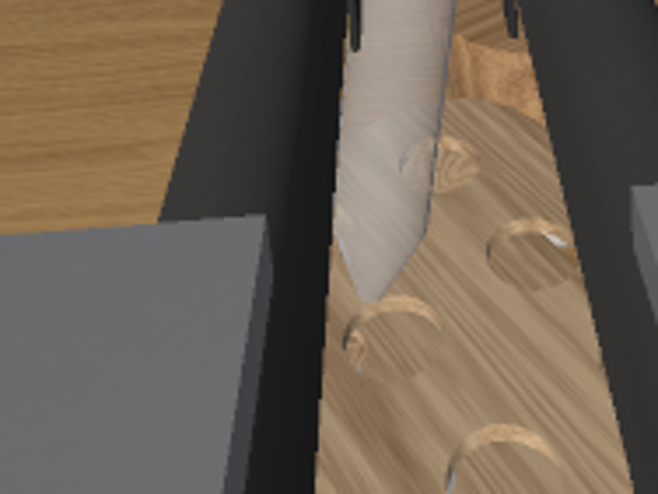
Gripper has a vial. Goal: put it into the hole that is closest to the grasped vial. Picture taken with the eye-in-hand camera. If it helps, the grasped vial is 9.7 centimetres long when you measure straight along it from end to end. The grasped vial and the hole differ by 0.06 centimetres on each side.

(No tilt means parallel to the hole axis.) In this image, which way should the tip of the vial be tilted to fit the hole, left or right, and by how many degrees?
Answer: Right, 11 degrees

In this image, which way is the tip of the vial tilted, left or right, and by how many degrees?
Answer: Left, 11 degrees

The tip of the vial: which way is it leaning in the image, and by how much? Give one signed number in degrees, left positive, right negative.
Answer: 11°

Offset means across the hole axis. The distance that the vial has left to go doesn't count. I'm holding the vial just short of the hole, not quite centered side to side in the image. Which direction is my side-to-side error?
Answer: Leftward.

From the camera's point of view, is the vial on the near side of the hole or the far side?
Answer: The near side.
